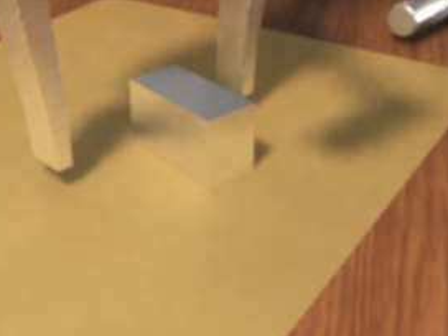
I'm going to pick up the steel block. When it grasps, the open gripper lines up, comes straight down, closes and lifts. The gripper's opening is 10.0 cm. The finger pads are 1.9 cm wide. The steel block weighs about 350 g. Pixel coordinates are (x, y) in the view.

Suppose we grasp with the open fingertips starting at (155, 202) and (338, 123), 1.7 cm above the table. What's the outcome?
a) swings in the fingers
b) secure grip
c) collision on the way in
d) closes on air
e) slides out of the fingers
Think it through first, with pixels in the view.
Way in: clear.
Between the pads: nothing. They close 0.6 cm to the side of it.
Answer: d
